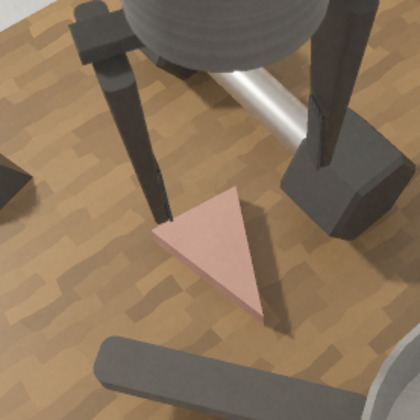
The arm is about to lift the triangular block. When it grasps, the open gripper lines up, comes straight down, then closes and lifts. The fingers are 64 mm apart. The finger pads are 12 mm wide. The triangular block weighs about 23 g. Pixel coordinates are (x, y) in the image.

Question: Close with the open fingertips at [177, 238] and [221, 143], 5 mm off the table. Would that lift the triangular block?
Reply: No
